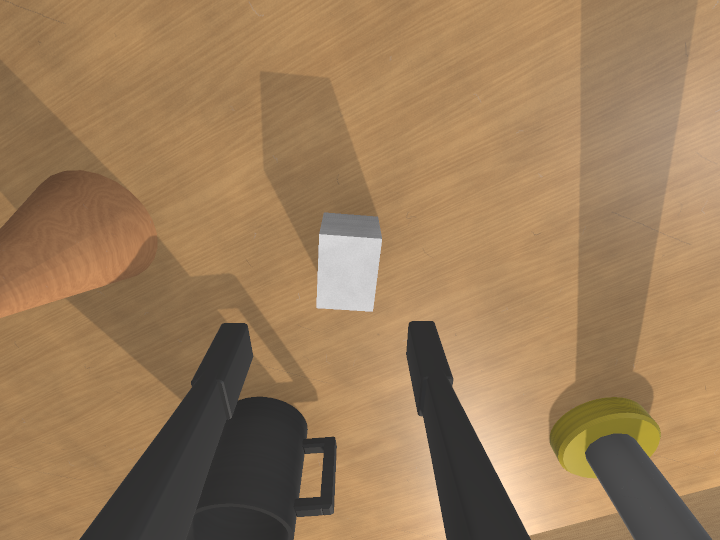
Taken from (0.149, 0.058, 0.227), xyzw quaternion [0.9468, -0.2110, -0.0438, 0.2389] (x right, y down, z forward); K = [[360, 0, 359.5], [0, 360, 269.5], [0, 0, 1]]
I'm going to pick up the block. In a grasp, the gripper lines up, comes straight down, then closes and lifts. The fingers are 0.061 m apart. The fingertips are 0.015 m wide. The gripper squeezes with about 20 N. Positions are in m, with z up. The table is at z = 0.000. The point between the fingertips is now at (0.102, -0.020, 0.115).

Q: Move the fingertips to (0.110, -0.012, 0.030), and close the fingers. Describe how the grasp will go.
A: It's held firmly, and lifts cleanly.

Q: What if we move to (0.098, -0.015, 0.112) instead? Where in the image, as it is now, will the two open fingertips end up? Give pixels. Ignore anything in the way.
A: (239, 330) and (393, 328)

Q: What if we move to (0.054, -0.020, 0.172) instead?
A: (51, 533) and (274, 529)
